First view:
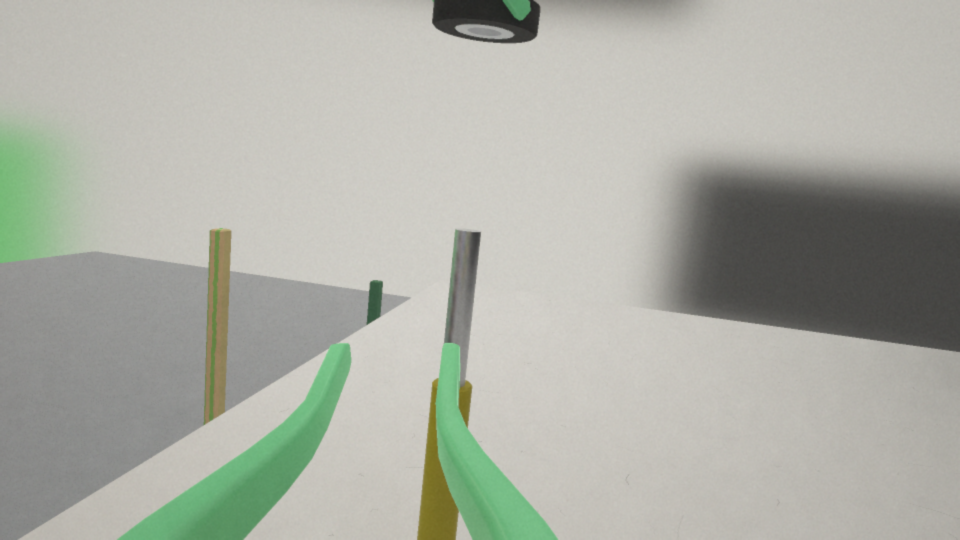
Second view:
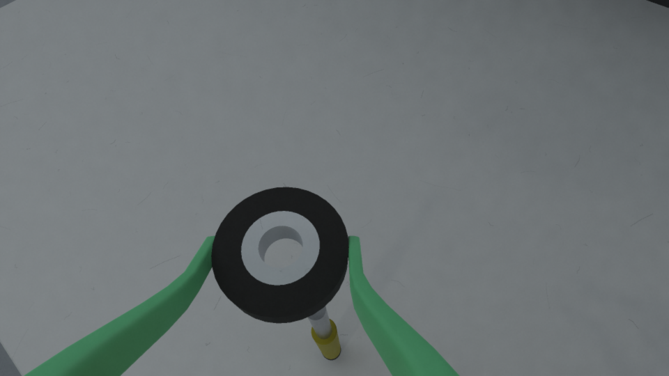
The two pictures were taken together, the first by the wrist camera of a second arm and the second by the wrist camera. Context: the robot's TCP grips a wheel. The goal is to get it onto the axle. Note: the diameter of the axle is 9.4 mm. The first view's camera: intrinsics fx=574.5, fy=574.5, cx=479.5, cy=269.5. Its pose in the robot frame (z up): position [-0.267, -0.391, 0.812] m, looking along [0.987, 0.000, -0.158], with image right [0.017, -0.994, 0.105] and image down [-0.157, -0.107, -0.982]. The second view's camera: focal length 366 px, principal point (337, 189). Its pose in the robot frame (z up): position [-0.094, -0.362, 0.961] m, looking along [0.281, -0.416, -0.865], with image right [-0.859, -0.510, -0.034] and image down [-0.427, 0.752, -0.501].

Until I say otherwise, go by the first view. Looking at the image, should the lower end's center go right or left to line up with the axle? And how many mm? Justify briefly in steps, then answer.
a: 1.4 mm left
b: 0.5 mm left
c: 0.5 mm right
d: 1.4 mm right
Lower end at (484, 31), axle at (468, 230)
Gap along the axis ≈ 67.9 mm
Pushed straight on, it lands at (464, 229)
Its miss has a component of 3.9 px left
Scale that way ≈ 2.79 px/mm
Offset = 3.9 / 2.79 = 1.4 mm
Answer: d

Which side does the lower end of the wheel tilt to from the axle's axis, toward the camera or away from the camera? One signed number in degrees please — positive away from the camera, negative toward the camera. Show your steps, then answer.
If it were straight, the wheel would be seen about 103° from end-on
It's seen about 101° from end-on
Its back end leans 103 - 101 = 2° toward the camera, so its lower end points away from the camera
Answer: 2
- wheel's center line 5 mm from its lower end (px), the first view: (486, 16)
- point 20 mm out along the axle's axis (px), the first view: (474, 173)
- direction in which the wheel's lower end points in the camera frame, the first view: [-0.11, 0.97, 0.19]
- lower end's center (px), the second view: (284, 257)
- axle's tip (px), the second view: (315, 309)
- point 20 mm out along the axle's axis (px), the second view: (311, 298)
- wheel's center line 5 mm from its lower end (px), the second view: (282, 251)
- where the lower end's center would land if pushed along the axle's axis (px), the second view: (308, 309)

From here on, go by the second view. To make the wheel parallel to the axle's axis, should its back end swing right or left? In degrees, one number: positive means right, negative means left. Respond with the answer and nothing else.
-2

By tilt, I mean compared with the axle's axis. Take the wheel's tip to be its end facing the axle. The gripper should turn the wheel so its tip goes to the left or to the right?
So the tip goes to the right.
